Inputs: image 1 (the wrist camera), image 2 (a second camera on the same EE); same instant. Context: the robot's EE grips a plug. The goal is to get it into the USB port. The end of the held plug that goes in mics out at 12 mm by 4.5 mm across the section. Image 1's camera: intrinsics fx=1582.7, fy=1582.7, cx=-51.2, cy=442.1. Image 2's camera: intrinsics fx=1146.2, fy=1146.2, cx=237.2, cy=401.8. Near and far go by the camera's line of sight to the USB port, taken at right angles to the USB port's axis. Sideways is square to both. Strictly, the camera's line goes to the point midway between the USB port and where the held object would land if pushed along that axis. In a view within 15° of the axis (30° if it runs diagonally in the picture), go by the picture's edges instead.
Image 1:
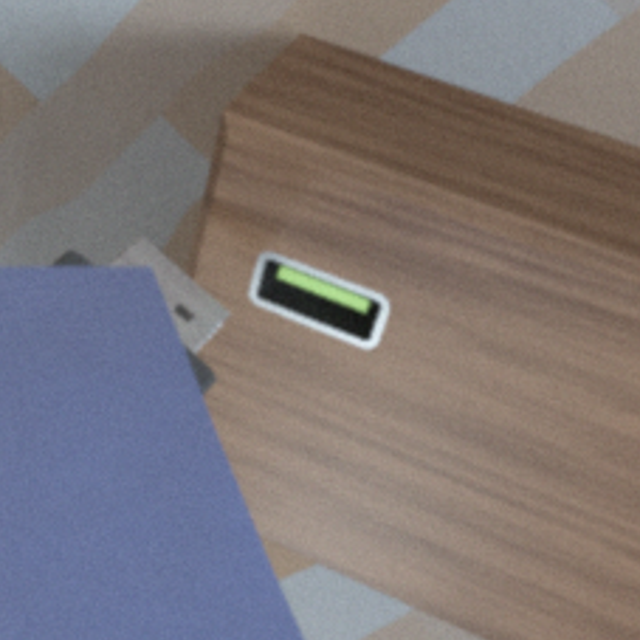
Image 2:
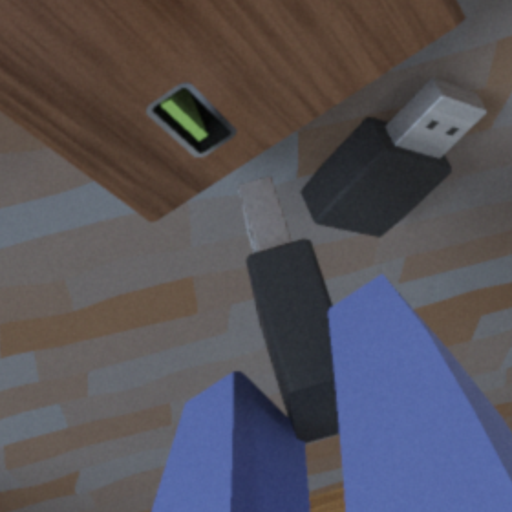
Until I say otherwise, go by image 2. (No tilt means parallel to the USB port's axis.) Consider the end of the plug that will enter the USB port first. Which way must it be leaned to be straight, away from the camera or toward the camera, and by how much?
Away from the camera, 2°
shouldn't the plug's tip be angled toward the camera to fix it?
no
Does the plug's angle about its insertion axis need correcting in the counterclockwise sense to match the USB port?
Yes.
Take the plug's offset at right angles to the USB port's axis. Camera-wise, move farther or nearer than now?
Nearer
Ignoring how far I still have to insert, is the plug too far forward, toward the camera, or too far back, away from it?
It's too far back.
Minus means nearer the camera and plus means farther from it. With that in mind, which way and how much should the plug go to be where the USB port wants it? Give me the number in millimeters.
-12 mm
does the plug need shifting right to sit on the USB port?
no
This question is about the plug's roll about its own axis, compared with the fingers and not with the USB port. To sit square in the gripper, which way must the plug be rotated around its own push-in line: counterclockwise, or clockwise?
It must be rotated counterclockwise, by 28 degrees.
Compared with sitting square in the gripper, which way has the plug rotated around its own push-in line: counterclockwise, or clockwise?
It has rotated clockwise, by 28 degrees.
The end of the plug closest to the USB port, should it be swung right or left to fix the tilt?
It should be swung left.
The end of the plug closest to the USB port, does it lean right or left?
It leans right.
